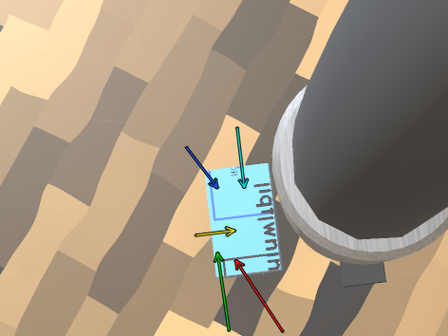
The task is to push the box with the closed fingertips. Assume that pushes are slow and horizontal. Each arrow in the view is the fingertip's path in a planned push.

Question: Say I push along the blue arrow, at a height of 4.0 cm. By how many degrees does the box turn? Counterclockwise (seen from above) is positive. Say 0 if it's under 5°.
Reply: 0
